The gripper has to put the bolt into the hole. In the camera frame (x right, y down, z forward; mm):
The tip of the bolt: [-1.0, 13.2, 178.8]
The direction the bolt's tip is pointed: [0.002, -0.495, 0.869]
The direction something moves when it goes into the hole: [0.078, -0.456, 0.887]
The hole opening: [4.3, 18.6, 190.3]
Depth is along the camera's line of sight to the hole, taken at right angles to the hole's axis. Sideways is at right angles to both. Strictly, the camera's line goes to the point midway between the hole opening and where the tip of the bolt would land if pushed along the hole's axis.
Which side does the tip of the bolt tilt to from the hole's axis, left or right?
left
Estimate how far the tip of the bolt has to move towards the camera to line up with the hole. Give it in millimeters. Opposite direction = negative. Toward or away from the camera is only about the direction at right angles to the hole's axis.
-9.5
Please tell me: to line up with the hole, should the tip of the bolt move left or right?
right
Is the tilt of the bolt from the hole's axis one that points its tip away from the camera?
no
